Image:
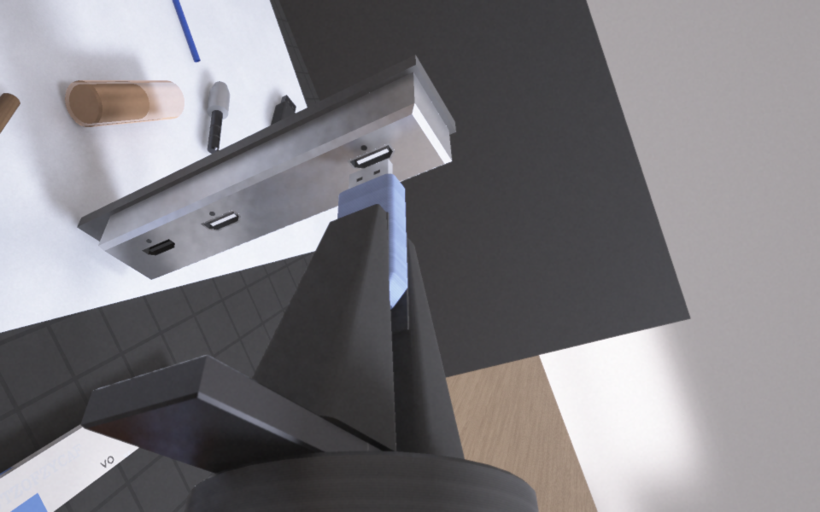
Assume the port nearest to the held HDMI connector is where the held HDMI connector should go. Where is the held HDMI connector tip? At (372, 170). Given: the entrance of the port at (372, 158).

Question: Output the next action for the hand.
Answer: It's lined up and straight, so slide it straight in.
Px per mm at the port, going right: 3.1
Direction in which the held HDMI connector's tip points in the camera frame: [-0.03, -0.80, 0.60]
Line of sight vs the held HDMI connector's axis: 44°
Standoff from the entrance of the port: 6 mm
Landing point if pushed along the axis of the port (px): (372, 158)
